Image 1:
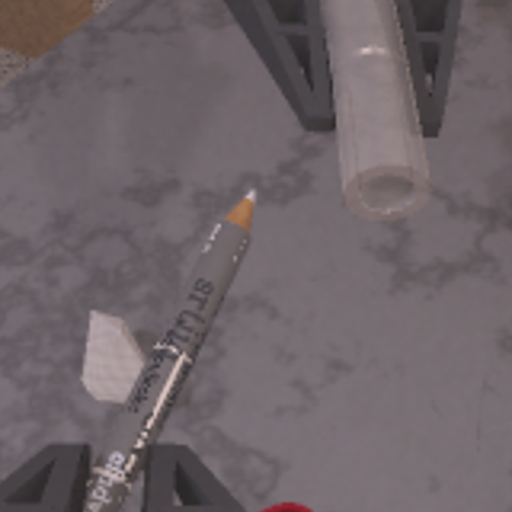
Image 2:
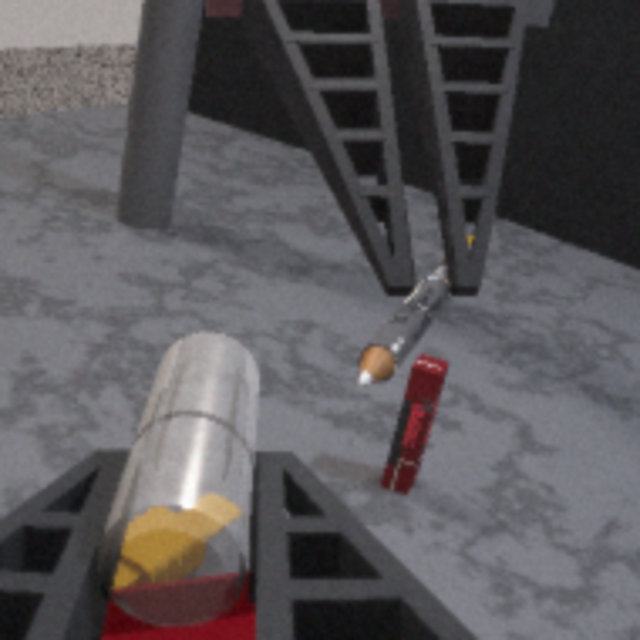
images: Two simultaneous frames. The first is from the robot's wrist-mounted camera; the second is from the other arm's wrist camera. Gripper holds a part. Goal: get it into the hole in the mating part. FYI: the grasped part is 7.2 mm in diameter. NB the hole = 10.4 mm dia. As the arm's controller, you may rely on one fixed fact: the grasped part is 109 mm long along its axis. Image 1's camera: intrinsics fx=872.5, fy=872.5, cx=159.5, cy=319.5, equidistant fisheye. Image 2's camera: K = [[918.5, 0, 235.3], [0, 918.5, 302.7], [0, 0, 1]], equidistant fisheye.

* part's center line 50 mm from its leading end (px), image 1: (140, 422)

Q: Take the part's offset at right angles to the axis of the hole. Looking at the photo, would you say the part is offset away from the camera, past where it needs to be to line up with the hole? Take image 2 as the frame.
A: Yes

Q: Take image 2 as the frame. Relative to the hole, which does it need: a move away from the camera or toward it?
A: toward

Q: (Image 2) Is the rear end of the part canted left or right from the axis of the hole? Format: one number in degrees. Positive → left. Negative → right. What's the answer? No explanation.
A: -21

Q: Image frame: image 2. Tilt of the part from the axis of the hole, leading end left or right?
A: left
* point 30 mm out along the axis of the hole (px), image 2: (220, 320)
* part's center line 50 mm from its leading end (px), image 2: (424, 304)

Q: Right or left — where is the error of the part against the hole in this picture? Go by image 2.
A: Right

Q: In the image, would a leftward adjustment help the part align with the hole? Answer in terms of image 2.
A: Yes
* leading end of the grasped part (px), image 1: (253, 192)
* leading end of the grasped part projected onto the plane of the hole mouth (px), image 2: (361, 385)
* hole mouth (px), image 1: (387, 194)
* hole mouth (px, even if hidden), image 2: (208, 379)

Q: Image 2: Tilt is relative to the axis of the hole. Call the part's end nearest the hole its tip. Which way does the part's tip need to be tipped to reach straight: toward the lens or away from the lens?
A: Away from the lens, by 2°.
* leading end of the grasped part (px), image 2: (361, 383)
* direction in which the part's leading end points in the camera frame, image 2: [-0.40, 0.26, -0.88]
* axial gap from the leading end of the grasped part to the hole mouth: 1 mm
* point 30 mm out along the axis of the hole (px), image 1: (403, 332)
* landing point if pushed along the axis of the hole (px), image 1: (253, 189)
